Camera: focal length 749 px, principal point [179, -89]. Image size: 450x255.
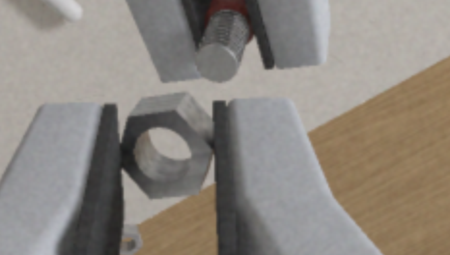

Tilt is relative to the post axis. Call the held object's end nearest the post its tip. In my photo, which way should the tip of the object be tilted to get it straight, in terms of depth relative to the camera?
Toward the camera
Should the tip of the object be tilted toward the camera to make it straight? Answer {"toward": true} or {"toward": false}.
{"toward": true}
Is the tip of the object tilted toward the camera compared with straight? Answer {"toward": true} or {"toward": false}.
{"toward": false}
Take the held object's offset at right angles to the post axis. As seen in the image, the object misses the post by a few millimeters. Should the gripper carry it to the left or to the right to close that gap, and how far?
To the right, 2.2 mm
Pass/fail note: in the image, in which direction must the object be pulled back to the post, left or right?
Right
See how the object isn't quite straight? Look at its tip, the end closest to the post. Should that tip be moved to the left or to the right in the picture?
Left
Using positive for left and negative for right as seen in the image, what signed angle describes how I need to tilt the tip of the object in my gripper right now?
4°
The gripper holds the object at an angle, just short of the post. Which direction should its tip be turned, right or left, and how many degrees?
Left, 4 degrees
